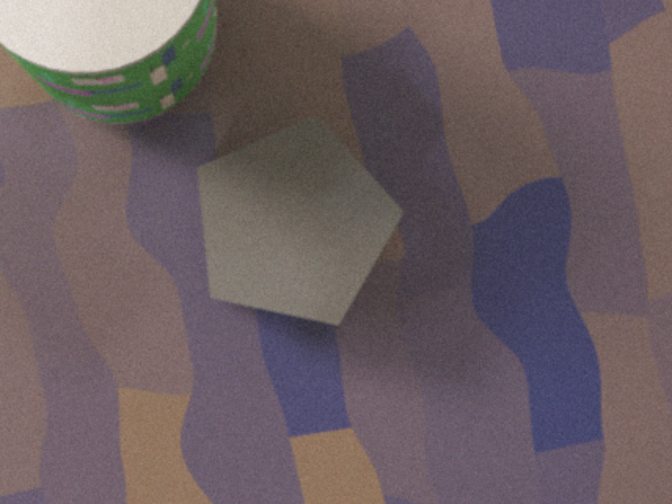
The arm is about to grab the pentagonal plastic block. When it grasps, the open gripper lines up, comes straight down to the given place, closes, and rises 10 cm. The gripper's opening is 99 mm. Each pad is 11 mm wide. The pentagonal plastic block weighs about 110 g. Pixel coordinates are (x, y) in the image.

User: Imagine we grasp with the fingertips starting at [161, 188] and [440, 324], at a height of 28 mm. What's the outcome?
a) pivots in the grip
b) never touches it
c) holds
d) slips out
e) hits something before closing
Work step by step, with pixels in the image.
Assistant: Way in: clear.
The fingers overlap it by 17 mm from their tips.
Width at the pads: 57 mm
Once gripped, the pads press on it about 20° from head-on.
Weight: about 110 g
Center of mass: [290, 226], 8 mm horizontally from the middle of where it's gripped
The pads can hold that.
Answer: c
